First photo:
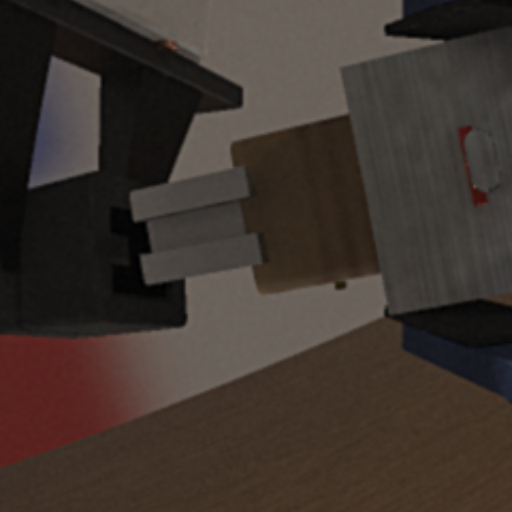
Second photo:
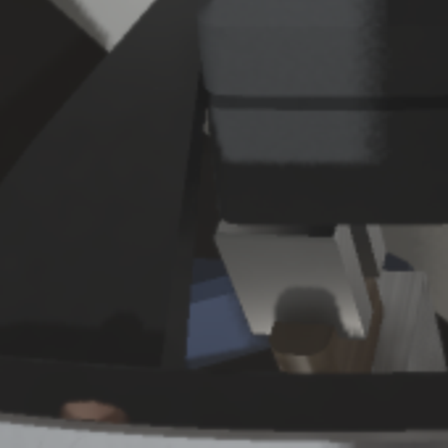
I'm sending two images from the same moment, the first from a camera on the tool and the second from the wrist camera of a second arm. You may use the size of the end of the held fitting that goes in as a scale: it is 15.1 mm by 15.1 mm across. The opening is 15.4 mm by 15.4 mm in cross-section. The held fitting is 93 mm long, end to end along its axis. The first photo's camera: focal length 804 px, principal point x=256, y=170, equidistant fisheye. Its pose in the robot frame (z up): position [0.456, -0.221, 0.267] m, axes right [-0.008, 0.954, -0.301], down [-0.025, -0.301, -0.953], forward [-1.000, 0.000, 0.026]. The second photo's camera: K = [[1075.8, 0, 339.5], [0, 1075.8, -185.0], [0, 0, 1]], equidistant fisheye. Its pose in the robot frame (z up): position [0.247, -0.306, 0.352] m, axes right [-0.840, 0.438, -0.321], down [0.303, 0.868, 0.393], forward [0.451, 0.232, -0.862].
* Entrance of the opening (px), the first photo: x=142, y=252
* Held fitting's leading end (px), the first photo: x=156, y=237
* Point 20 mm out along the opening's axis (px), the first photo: x=235, y=235
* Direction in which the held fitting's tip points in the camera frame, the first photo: [-0.93, 0.21, 0.31]
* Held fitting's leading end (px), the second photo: x=288, y=190
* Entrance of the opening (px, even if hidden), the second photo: x=339, y=140
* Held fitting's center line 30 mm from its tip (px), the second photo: x=334, y=334
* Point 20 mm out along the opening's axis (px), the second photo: x=339, y=245
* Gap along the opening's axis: 8.3 mm
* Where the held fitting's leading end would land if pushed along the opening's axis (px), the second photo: x=286, y=144
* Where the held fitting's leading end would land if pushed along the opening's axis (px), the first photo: x=119, y=244
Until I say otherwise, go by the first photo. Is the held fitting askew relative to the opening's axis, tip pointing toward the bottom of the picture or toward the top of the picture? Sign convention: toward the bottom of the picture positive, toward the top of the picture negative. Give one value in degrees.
+0.6
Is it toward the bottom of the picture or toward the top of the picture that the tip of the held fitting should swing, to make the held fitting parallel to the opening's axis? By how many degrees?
Up, 0.6°
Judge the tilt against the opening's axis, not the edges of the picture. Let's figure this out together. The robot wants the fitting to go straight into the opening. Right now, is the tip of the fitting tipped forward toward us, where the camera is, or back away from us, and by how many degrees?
Forward toward us, 11.0 degrees.
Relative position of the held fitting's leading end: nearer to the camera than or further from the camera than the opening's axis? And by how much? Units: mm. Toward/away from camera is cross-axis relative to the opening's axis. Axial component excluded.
Nearer, 5.9 mm
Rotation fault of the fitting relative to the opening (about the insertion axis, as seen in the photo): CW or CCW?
CCW
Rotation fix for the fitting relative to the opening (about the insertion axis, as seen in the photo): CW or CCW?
CW
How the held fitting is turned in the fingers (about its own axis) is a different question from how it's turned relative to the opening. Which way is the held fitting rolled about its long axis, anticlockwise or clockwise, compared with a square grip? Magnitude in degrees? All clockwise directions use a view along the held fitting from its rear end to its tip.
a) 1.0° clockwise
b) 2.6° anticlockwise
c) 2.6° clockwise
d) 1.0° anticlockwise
c
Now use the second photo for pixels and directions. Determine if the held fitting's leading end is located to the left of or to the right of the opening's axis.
Left
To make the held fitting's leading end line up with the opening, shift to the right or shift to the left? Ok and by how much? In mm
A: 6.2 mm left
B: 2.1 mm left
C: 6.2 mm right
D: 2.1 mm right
C
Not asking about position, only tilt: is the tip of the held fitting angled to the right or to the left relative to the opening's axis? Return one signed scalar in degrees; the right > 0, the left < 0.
-10.4
